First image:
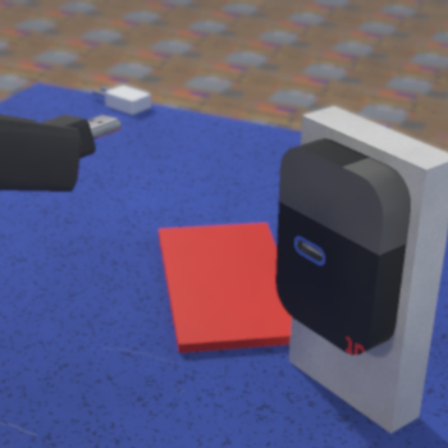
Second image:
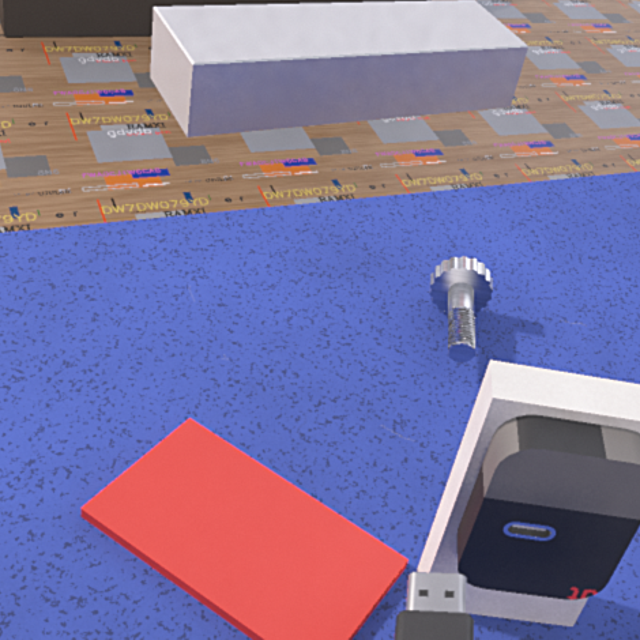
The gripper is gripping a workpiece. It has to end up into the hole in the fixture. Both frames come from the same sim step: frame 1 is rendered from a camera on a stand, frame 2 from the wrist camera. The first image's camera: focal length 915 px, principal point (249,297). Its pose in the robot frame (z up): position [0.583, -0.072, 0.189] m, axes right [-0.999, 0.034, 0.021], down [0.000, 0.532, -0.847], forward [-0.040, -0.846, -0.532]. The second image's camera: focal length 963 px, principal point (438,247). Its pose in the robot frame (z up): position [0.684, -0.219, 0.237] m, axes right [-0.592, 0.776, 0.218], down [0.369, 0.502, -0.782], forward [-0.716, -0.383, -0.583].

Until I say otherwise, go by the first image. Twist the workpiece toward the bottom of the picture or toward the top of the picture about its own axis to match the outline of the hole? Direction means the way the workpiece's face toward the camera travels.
down

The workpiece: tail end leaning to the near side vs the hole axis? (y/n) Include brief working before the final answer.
Leading end at (111,122)
10 mm back along its center line: (68,137)
If it were straight, that would be at (68,133)
The difference has a component of 1.7 px to the far side
At about 2.28 px/mm, that's 1.7 / 2.28 = 0.7 mm
Its tail end leans asin(0.7 / 10) = 4° that way, so its leading end points to the near side
Answer: no

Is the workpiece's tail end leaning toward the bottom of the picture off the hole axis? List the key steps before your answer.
Leading end at (111,122)
10 mm back along its center line: (68,137)
If it were straight, that would be at (68,133)
The difference has a component of 3.5 px toward the bottom of the picture
At about 5.19 px/mm, that's 3.5 / 5.19 = 0.7 mm
Its tail end leans asin(0.7 / 10) = 4° that way, so its leading end points toward the top of the picture
Answer: yes

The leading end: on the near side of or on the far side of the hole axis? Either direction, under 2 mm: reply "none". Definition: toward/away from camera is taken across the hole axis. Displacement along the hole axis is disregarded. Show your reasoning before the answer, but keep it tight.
The first image: leading end at (111,122), hole at (309,250)
The second image: leading end at (437,576), hole at (529,531)
Let g be the gap along the axis, d the offset away from the first image's camera, and s the offset downward in the first image
s ≈ -38.5 mm
In the first image it looks 27.5 mm out along the axis: 0.79 g + 0.61 d + 0.07 s = 27.5
In the second image it looks -13.6 mm across the axis (right is positive): -0.98 d + 0.21 s = -13.6
Solving: g = 33.9 mm, d = 5.6 mm
Answer: far side
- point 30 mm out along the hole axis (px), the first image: (201,294)
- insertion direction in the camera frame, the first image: [0.77, -0.32, 0.55]
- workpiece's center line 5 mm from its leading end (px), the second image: (435,609)
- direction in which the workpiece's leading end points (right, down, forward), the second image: [0.05, -0.66, 0.75]
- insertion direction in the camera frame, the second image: [0.00, -0.60, 0.80]
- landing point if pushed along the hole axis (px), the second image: (437,404)
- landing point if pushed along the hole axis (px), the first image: (241,89)
